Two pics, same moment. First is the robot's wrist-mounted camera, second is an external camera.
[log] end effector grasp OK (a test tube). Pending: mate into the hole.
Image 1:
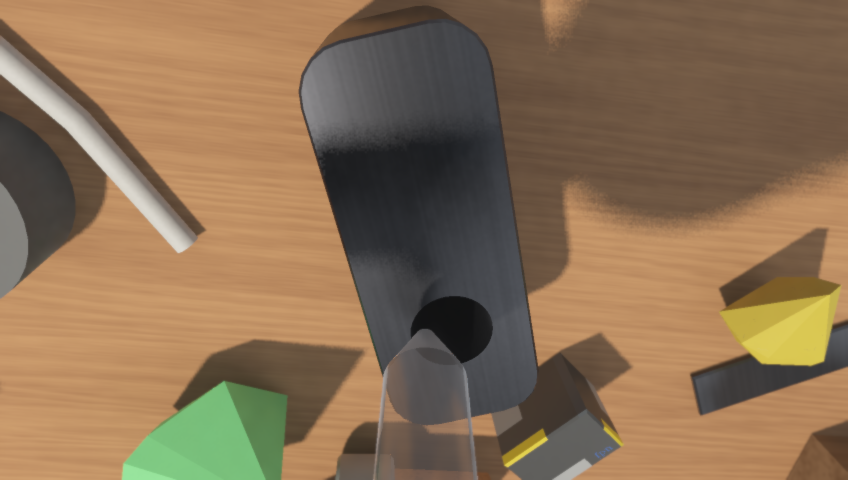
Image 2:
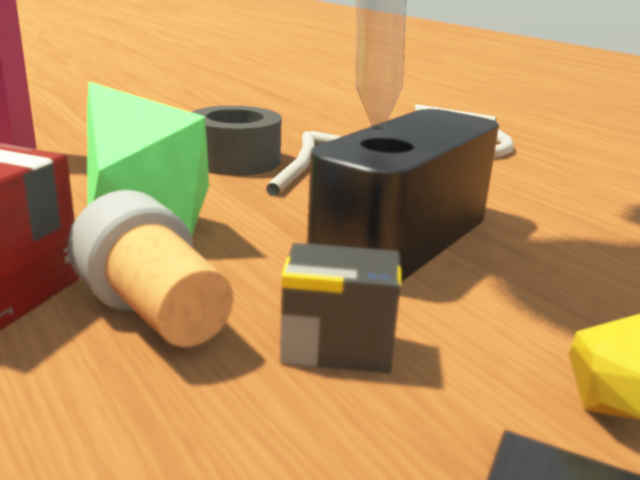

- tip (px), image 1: (425, 336)
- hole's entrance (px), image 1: (451, 331)
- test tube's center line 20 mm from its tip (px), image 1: (425, 411)
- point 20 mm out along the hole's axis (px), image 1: (465, 400)
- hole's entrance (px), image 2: (387, 145)
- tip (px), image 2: (378, 128)
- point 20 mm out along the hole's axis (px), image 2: (393, 78)
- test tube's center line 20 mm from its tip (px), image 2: (379, 61)
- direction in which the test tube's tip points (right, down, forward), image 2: [0.01, 0.93, 0.38]
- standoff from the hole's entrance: 3.8 mm
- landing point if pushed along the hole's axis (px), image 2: (377, 140)
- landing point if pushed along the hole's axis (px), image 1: (423, 325)
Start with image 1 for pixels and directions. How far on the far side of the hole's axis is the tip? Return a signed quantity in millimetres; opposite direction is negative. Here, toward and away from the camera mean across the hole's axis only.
-2.5
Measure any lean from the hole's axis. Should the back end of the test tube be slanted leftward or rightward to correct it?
It should be slanted rightward.
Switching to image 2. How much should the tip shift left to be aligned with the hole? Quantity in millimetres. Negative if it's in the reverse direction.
-3.1
